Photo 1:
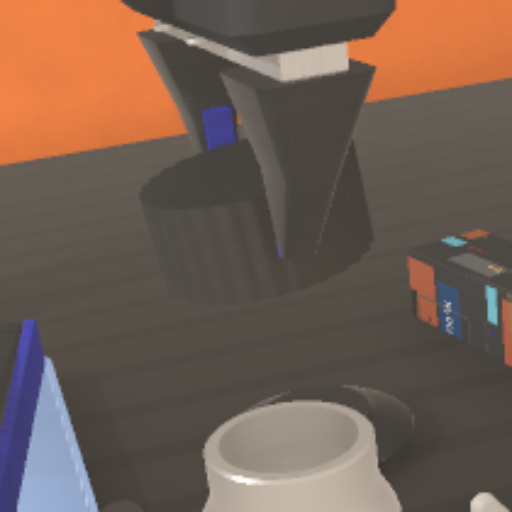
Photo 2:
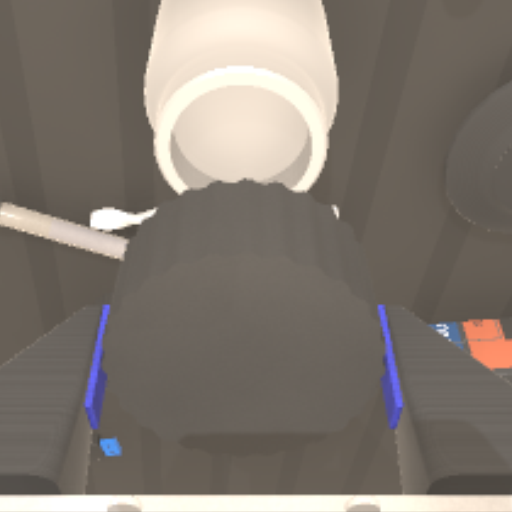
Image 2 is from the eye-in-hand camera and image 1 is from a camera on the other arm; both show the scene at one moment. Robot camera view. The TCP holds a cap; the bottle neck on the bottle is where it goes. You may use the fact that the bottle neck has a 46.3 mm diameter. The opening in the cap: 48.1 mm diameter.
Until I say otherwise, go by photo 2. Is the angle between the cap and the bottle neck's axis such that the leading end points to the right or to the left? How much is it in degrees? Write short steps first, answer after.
Leading end at (244, 289)
20 mm back along its center line: (243, 353)
If it were straight, that would be at (244, 361)
The difference has a component of 0.6 px to the left
At about 5.11 px/mm, that's 0.6 / 5.11 = 0.1 mm
Its rear end leans asin(0.1 / 20) = 0° that way
Final answer: 0°
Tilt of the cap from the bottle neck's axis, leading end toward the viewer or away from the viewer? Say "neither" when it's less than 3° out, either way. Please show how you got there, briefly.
If it were straight, the cap would be seen about 45° from end-on
It's seen about 38° from end-on
Its rear end leans 45 - 38 = 7° toward the viewer, so its leading end points away from the viewer
Final answer: Away
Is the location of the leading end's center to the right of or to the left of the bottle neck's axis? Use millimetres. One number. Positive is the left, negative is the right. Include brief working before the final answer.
Leading end at (244, 289), bottle neck at (240, 151)
Gap along the axis ≈ 50.5 mm
Pushed straight on, it lands at (244, 156)
Its miss has a component of 3.2 px to the right
Scale that way ≈ 3.74 px/mm
Offset = 3.2 / 3.74 = 0.9 mm
Final answer: -0.9
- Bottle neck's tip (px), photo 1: (288, 437)
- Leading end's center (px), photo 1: (269, 258)
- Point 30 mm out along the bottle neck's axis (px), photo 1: (274, 335)
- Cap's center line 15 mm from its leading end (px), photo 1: (254, 202)
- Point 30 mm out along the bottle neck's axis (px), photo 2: (240, 223)
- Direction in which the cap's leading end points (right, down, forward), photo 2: [0.01, -0.65, 0.76]
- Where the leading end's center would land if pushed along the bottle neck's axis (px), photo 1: (293, 435)
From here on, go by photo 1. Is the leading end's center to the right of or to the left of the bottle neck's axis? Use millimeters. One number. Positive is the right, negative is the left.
1.3
